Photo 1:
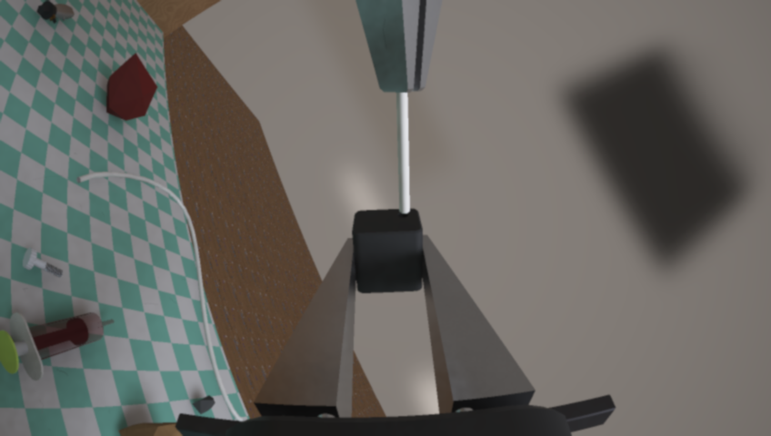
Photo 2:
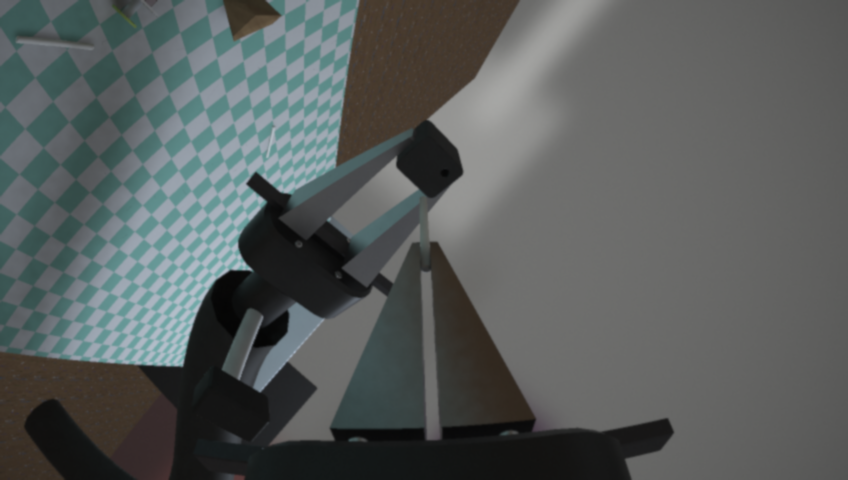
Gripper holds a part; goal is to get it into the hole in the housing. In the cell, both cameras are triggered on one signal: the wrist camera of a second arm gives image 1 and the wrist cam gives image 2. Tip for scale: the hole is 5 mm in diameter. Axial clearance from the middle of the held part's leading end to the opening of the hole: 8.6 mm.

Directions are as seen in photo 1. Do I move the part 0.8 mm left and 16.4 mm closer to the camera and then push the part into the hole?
Not yet. That move goes the wrong way. Shift the part 0.8 mm left and 16.4 mm farther from the camera. Then slide it straight in.

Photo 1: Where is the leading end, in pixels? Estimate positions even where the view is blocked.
[404, 212]

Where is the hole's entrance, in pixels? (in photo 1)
[402, 215]

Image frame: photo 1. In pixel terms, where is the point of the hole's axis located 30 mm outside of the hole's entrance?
[401, 151]

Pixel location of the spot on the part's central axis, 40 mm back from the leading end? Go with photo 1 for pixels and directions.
[402, 114]

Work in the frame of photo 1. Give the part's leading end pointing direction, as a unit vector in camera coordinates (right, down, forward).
[0.03, 0.90, 0.43]

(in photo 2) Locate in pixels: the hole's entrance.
[445, 173]

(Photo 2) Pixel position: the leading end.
[423, 198]

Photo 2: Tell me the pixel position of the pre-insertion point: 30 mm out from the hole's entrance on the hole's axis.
[449, 198]

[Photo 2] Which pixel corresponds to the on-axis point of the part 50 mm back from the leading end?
[425, 253]

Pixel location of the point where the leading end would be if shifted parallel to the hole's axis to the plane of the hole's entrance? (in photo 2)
[422, 191]

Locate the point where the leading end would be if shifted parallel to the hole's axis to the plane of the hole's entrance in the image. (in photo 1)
[404, 231]

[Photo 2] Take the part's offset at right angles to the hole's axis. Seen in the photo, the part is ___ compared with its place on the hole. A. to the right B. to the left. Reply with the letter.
B
